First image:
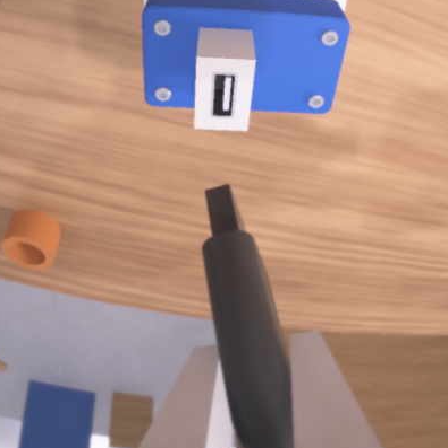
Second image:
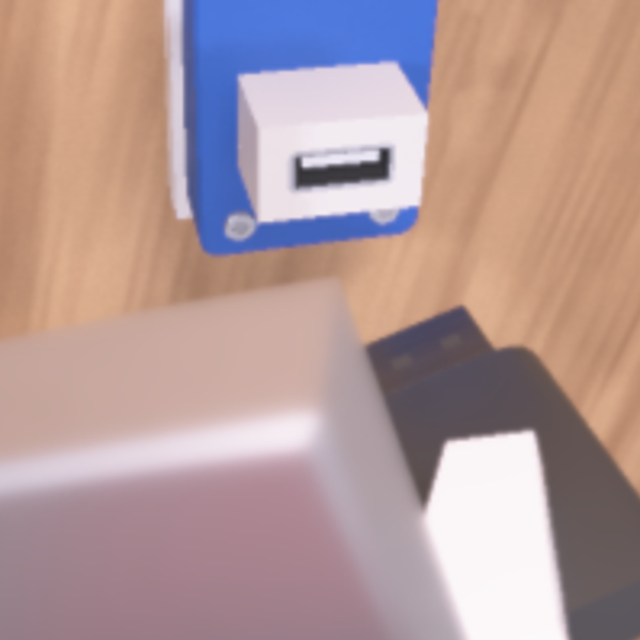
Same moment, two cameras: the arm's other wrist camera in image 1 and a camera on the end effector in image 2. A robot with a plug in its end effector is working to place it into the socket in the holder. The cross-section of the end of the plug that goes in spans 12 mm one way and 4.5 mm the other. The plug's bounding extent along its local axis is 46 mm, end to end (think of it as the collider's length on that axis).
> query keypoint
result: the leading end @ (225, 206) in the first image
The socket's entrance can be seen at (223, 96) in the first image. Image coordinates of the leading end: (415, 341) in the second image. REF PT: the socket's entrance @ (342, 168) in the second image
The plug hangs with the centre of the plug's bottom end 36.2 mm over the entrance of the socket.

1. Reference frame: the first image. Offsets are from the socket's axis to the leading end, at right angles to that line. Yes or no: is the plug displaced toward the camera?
Yes

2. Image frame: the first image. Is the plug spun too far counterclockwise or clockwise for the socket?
Counterclockwise

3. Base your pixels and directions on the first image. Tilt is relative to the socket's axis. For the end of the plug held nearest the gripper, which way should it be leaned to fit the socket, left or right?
left
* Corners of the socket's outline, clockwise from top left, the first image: (214, 74), (235, 75), (231, 116), (212, 115)
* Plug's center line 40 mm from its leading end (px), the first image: (272, 426)
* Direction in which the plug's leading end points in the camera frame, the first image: [-0.20, -0.64, 0.74]
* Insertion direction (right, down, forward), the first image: [-0.06, -0.63, 0.77]
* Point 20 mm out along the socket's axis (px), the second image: (383, 255)
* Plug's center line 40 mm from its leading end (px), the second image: (562, 584)
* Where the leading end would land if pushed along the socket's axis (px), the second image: (334, 169)
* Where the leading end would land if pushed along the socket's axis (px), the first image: (223, 92)

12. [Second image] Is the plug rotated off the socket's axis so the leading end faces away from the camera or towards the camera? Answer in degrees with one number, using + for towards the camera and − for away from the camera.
-7

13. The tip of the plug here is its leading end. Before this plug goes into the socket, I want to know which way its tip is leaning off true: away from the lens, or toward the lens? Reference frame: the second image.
Away from the lens

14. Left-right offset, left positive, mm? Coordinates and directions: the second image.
1 mm
